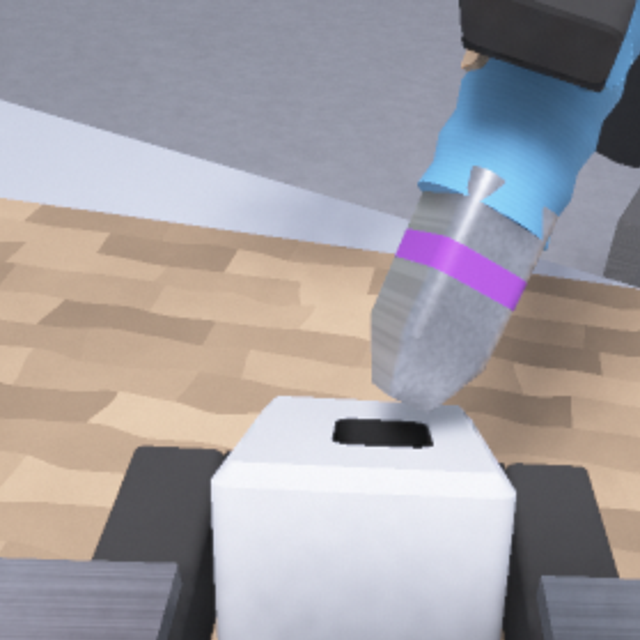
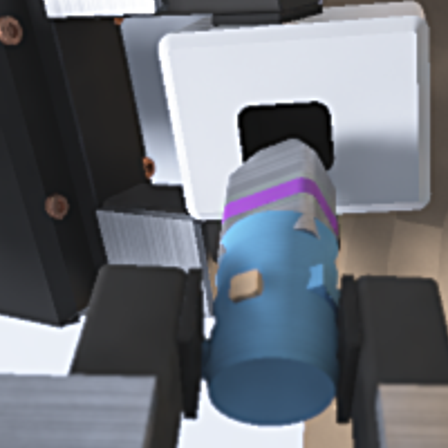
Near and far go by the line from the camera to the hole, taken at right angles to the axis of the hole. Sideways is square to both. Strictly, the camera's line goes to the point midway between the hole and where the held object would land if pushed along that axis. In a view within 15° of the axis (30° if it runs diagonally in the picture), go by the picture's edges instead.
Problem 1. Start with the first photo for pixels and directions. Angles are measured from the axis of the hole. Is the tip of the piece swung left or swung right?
It's swung left.
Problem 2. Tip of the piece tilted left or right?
Left
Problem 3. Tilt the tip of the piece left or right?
Right
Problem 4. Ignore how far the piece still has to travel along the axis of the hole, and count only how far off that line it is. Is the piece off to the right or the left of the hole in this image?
The right
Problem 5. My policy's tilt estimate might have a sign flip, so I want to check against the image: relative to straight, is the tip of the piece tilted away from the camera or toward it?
The tip is tilted toward the camera.
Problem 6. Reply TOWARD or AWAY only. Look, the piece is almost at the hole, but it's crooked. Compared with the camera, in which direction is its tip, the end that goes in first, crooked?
TOWARD
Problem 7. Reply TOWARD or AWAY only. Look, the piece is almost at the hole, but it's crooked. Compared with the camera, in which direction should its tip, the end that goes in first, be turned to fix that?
AWAY
